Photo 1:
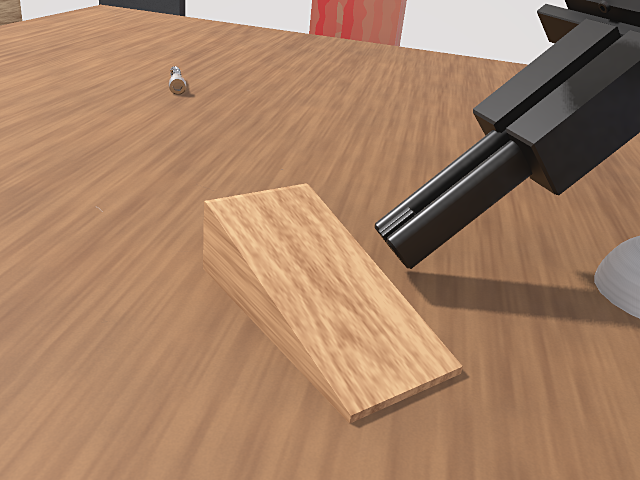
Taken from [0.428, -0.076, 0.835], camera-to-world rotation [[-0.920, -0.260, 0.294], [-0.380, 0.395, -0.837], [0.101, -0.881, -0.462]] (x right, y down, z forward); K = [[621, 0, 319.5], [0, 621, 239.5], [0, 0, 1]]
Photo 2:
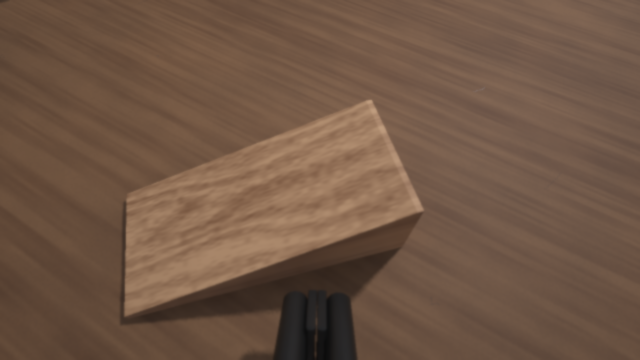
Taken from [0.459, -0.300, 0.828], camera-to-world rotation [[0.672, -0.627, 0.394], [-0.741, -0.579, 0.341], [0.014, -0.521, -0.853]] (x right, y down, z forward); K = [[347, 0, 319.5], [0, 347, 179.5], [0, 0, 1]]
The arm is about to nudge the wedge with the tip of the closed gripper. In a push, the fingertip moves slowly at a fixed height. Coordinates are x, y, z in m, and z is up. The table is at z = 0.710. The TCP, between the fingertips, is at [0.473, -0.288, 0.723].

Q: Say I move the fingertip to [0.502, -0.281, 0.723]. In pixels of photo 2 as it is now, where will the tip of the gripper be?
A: [360, 230]

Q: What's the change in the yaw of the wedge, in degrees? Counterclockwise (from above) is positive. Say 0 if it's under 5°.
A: 13

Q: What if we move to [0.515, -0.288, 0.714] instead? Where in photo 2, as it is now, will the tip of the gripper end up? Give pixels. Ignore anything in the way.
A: [396, 228]

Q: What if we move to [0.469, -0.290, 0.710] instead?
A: [311, 337]

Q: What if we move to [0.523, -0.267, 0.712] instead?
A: [362, 182]
